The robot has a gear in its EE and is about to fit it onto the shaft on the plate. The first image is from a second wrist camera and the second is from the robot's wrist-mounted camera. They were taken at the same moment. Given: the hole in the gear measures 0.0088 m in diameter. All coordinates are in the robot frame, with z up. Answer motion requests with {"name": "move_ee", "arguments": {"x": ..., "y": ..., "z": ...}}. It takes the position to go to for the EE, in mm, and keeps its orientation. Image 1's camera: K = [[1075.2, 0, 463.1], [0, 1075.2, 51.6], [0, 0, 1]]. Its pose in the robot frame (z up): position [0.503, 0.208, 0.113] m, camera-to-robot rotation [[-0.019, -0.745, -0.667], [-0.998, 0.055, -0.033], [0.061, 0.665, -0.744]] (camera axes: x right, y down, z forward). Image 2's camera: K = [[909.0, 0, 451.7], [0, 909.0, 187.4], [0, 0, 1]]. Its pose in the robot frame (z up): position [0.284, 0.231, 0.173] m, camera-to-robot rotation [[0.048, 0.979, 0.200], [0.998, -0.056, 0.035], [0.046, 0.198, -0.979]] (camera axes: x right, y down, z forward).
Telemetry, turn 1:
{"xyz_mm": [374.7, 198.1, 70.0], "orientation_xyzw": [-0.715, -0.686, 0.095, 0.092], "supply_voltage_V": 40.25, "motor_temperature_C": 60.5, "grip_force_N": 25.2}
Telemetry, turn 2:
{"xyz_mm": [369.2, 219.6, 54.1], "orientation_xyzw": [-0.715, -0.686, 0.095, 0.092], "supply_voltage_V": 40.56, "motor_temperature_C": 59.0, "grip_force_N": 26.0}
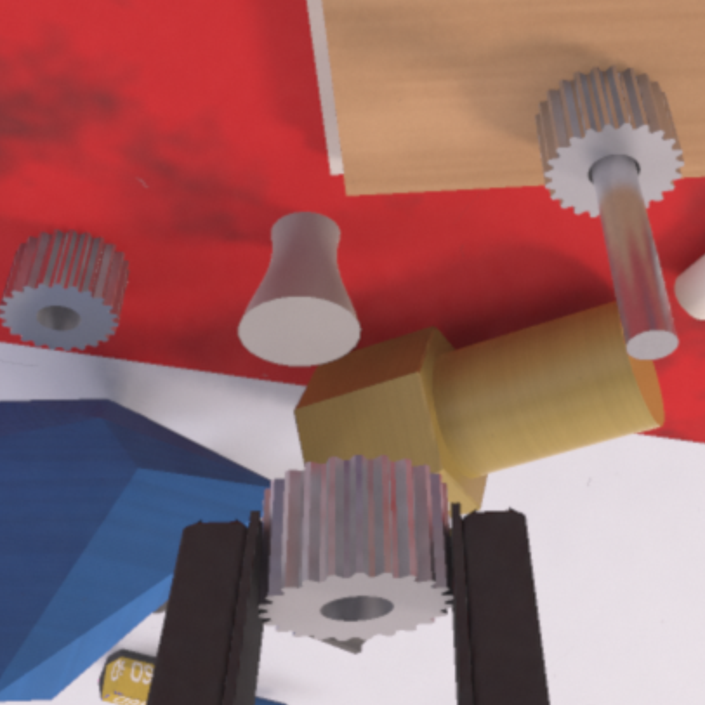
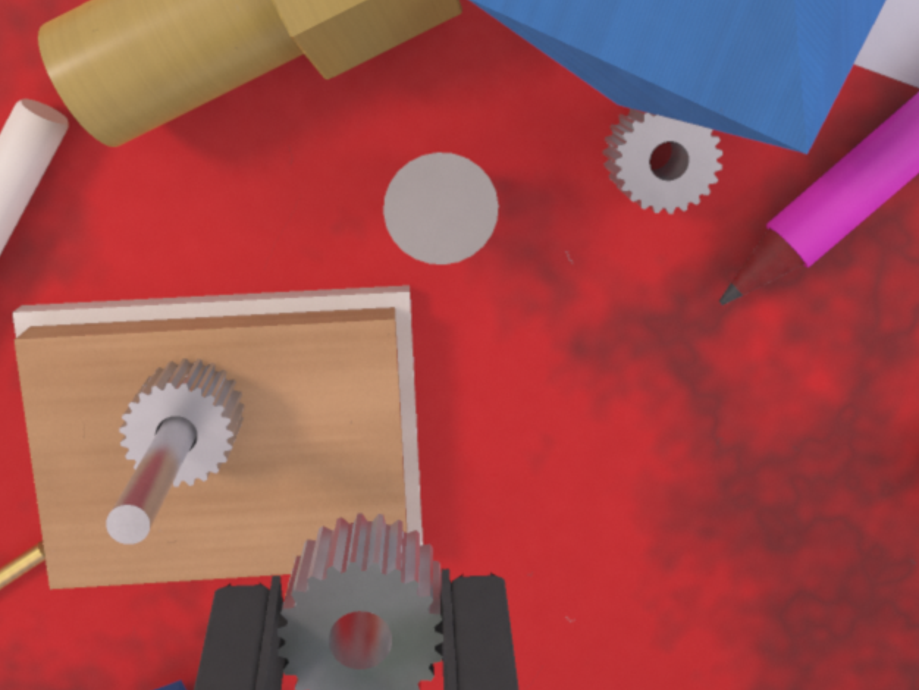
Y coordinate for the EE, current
219.6 mm
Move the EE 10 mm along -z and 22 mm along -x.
{"name": "move_ee", "arguments": {"x": 347.2, "y": 219.6, "z": 44.1}}
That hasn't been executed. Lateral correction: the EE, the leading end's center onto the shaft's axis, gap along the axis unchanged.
{"name": "move_ee", "arguments": {"x": 368.1, "y": 177.8, "z": 54.1}}
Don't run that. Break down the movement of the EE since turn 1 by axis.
[-5.5, 21.5, -15.9]
